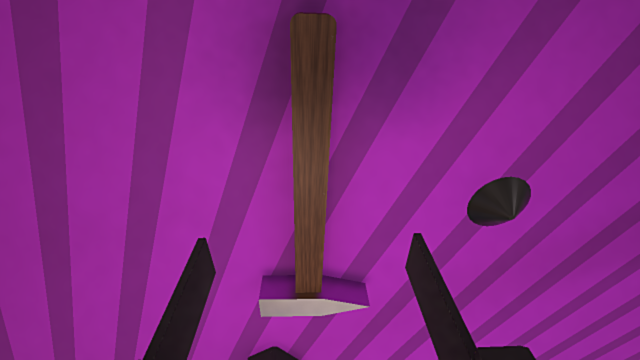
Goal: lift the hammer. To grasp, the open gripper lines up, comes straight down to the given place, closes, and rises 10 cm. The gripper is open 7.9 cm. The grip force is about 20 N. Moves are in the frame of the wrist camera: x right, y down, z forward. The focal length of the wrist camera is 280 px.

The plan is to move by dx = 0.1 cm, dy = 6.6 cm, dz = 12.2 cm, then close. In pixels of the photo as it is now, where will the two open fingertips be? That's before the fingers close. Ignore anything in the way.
(269, 295) and (363, 292)

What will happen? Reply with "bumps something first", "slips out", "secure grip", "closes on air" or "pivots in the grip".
bumps something first

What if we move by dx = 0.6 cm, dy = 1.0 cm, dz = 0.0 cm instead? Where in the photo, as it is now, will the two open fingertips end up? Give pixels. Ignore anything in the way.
(227, 280) and (424, 275)

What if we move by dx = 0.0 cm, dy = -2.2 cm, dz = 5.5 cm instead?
(247, 194) and (379, 191)

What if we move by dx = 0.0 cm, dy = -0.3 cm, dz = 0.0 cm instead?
(210, 247) and (408, 242)

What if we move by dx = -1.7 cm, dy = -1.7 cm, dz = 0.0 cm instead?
(169, 212) and (367, 209)
